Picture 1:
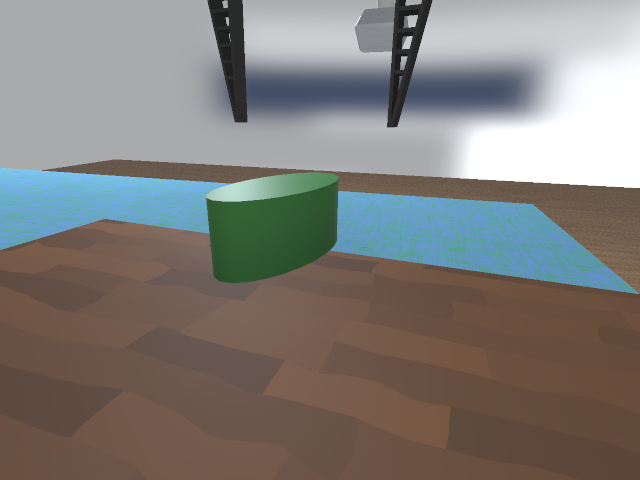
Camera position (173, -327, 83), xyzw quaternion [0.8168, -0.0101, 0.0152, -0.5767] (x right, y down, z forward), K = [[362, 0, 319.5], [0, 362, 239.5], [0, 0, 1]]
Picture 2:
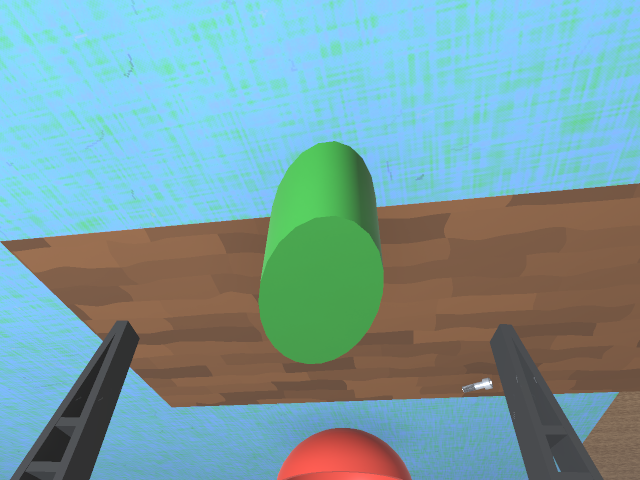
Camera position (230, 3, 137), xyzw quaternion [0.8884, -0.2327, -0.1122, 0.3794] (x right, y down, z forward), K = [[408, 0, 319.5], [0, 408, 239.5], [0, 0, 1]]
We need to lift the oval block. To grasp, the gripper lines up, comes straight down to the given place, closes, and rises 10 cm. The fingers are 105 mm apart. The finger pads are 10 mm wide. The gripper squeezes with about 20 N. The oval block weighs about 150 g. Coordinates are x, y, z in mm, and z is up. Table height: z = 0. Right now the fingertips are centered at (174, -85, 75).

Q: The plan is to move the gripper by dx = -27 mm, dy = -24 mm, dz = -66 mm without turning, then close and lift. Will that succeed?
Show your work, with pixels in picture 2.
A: Open fingertips: (181, 244) and (407, 245)
Their height above the table: 9 mm
Way in: clear.
The fingers overlap it by 33 mm from their tips.
Width at the pads: 48 mm
Once gripped, the pads press on it head-on.
Weight: about 150 g
Center of mass: (319, 266), 1 mm horizontally from the middle of where it's gripped
The pads can hold that.
Answer: Yes

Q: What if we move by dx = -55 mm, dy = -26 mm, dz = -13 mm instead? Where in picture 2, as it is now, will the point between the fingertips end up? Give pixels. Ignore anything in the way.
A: (229, 366)

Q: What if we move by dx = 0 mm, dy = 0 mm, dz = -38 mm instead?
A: (315, 238)
